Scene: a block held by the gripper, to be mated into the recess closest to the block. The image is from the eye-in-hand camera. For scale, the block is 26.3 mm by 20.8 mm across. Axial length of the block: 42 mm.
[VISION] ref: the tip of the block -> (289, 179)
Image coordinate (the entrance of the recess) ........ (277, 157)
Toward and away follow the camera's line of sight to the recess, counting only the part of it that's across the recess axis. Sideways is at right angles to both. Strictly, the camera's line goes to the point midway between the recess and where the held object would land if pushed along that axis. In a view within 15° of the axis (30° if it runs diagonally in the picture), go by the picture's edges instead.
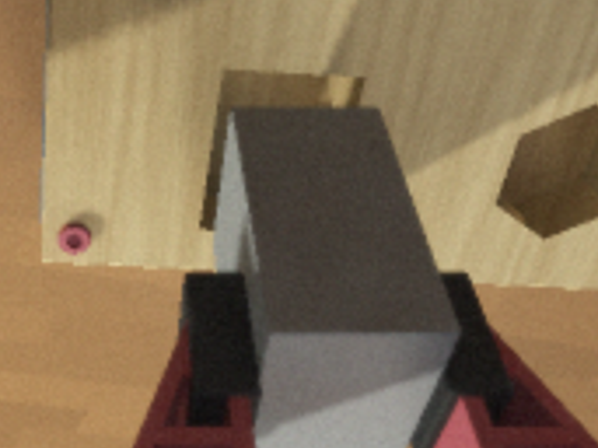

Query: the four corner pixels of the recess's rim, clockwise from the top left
(222, 68), (365, 77), (326, 236), (198, 229)

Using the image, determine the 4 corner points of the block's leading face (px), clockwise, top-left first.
(230, 105), (378, 105), (339, 243), (212, 243)

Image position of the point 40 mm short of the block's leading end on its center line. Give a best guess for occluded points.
(336, 390)

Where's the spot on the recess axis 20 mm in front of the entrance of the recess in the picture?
(303, 215)

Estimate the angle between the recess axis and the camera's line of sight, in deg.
27 deg

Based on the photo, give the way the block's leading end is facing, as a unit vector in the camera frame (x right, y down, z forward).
[0.00, -0.75, 0.66]

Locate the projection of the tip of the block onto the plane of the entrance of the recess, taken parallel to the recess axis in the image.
(278, 155)

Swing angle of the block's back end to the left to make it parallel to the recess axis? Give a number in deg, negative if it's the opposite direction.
-7

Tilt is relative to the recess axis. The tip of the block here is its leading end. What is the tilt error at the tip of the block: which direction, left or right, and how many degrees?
Right, 7°

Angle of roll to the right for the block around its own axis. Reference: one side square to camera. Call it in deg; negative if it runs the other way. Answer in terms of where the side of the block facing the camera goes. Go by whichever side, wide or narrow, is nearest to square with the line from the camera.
19

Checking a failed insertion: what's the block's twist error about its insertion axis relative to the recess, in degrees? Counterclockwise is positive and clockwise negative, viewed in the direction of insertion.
4°

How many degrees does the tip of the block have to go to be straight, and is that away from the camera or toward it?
12°, away from the camera
